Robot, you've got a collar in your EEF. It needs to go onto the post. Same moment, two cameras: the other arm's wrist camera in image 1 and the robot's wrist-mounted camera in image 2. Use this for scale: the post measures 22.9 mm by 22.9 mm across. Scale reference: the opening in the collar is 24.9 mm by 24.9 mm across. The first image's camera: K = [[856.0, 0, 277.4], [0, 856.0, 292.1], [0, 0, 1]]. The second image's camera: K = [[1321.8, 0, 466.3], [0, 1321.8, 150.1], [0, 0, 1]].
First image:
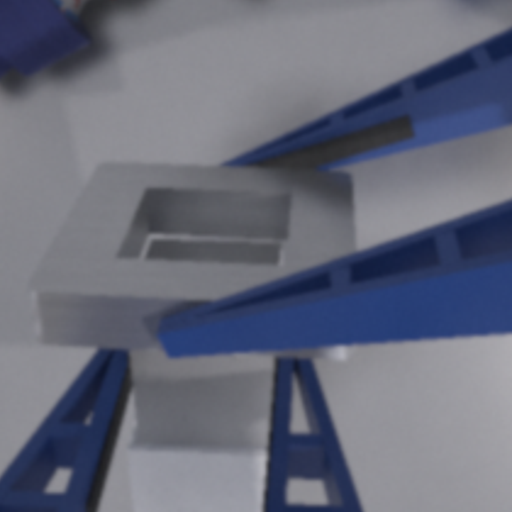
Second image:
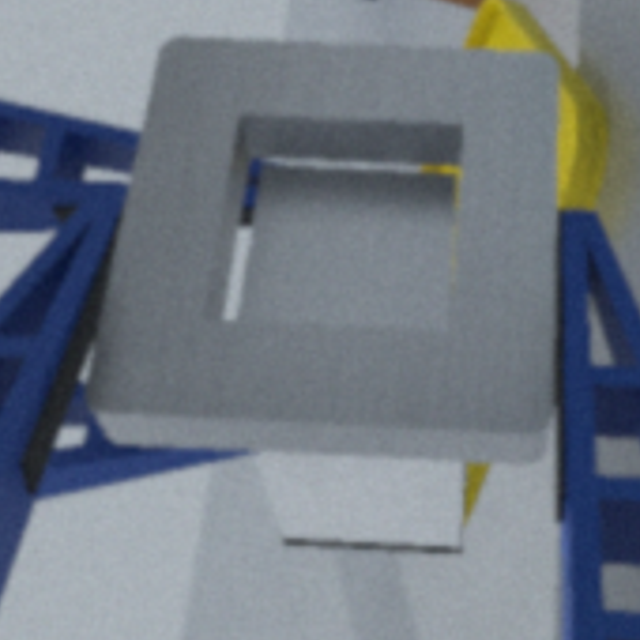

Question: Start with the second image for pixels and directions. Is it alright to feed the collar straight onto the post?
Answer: Yes. It's lined up and straight, so push it straight on.
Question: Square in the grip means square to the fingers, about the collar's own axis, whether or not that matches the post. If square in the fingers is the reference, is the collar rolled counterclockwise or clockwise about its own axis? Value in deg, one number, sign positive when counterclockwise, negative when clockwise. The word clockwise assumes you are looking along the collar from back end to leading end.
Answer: 0
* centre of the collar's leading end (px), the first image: [211, 272]
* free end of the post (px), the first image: [208, 273]
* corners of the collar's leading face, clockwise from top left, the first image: [103, 205], [348, 216], [355, 361], [31, 346]
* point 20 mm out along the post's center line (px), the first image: [204, 159]
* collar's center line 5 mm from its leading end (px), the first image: [210, 245]
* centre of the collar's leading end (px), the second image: [345, 257]
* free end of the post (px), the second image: [350, 254]
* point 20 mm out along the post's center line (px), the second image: [335, 157]
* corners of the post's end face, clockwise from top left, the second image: [262, 164], [458, 173], [446, 354], [233, 343]
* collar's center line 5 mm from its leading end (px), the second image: [342, 235]
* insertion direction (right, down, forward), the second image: [0.00, 0.55, 0.84]
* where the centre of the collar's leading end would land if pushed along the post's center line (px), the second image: [346, 258]
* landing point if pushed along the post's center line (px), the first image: [211, 274]
